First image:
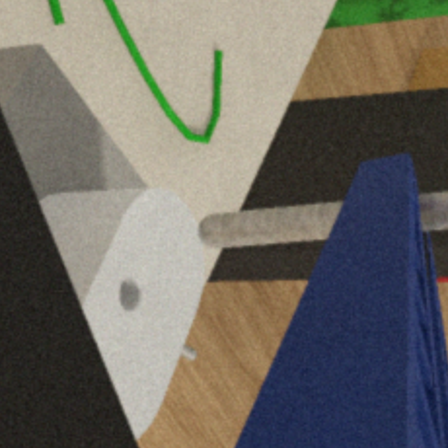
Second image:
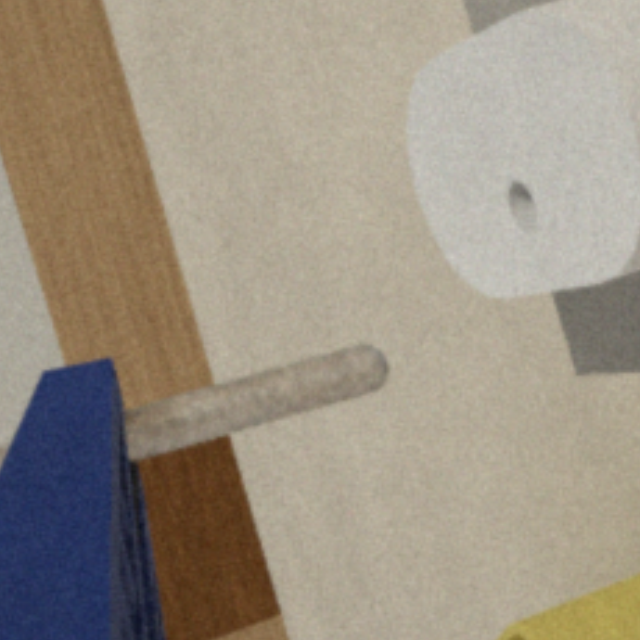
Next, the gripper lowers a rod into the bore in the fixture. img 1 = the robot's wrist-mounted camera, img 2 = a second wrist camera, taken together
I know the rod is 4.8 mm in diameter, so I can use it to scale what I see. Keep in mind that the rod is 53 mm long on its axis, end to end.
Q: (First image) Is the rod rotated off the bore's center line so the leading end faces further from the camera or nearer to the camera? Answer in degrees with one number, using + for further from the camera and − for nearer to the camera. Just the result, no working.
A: -5
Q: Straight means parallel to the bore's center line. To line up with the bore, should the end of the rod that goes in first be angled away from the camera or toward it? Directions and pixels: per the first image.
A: away
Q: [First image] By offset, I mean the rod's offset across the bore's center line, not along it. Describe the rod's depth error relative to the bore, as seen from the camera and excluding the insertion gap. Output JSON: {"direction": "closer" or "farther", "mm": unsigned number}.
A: {"direction": "closer", "mm": 5.9}
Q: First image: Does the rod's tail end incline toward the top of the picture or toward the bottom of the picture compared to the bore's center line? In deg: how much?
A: Up, 3 degrees
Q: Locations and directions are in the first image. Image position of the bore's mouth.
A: [130, 293]
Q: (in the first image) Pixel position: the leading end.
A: [199, 232]
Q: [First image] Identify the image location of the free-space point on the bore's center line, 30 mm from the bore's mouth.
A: [309, 291]
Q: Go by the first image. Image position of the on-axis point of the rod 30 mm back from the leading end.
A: [404, 214]
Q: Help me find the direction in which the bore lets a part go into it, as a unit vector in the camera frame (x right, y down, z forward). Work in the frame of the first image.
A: [-0.93, 0.05, 0.37]
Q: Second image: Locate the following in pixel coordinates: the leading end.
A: [386, 362]
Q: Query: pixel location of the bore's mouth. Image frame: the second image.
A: [520, 208]
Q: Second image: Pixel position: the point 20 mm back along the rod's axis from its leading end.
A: [186, 419]
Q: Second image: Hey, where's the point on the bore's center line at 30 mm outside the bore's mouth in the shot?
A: [230, 305]
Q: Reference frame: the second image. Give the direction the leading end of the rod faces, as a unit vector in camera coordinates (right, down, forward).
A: [0.96, -0.27, 0.10]
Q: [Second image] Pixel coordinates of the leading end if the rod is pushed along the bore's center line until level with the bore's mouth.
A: [533, 311]
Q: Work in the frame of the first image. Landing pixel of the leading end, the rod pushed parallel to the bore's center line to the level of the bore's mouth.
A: [105, 235]
